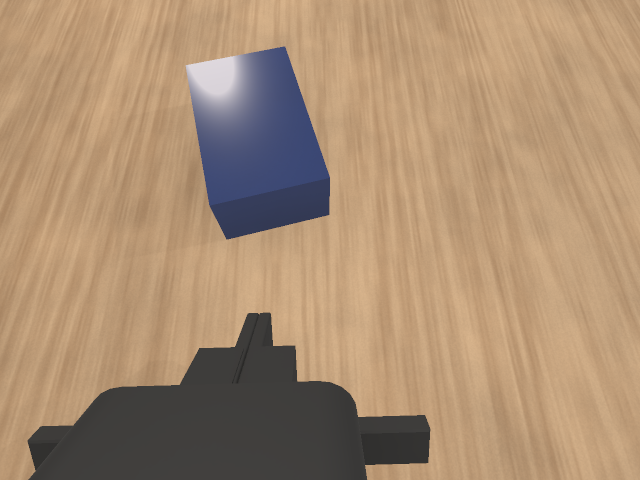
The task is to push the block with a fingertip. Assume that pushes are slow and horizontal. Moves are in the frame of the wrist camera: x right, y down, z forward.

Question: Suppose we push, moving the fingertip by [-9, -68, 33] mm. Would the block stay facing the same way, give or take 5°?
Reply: Yes

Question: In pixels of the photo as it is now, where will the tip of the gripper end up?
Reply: [252, 181]
